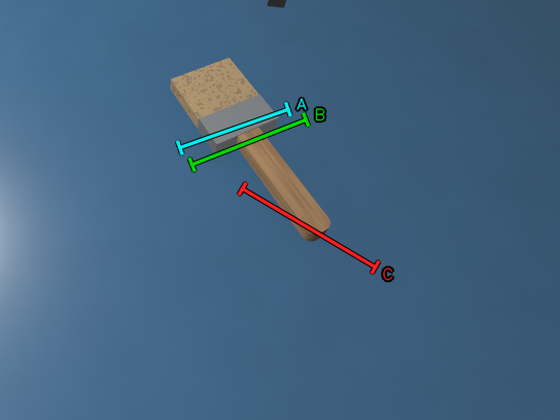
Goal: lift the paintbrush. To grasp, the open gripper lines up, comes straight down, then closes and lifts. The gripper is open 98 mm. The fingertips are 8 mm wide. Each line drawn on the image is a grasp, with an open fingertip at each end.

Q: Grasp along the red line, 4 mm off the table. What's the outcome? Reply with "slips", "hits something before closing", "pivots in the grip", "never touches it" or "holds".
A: slips
